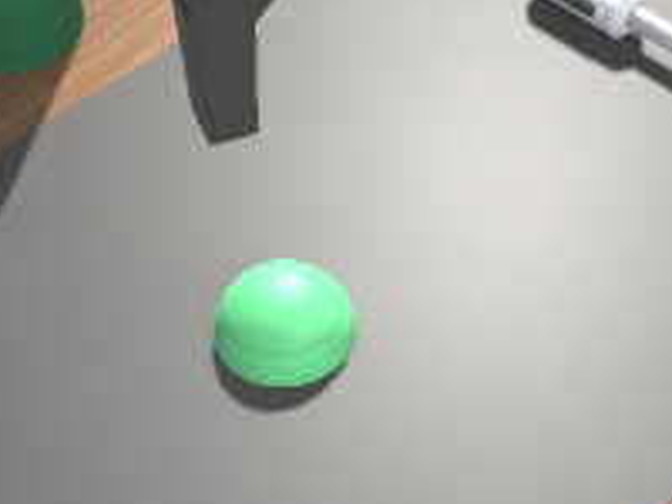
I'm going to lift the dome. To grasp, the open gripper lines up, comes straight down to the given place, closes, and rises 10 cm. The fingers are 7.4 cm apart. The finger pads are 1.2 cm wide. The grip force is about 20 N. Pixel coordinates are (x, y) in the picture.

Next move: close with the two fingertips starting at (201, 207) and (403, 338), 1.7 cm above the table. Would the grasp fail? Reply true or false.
true
